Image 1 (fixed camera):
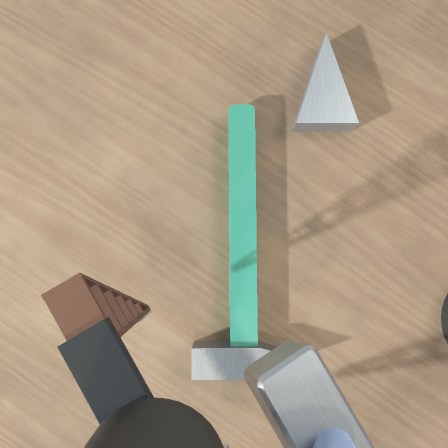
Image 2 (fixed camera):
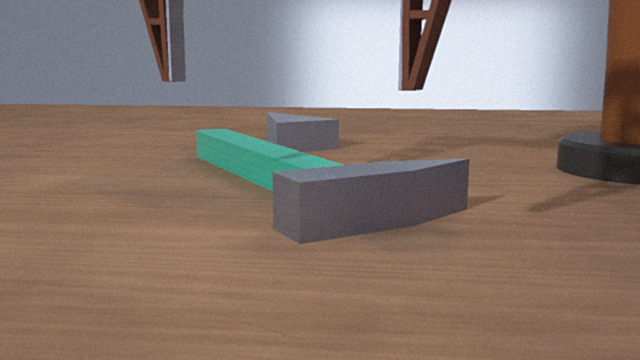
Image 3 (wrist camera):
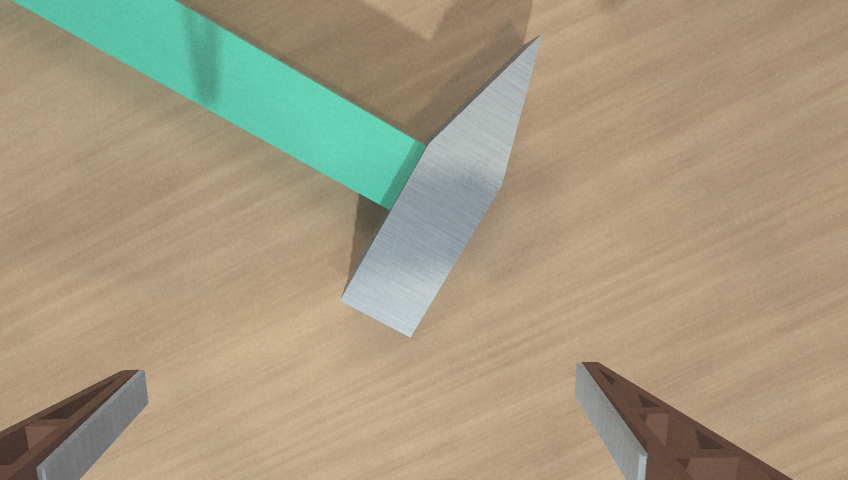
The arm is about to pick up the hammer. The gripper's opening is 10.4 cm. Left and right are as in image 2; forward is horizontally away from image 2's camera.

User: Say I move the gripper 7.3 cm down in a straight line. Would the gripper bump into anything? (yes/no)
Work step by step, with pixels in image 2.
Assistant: Path of the gripper's tip: [279, 85] to [280, 266]
Height above the table: 6.1 cm to -1.2 cm
After 6.1 cm, a finger hits the table at [396, 263].
Answer: yes
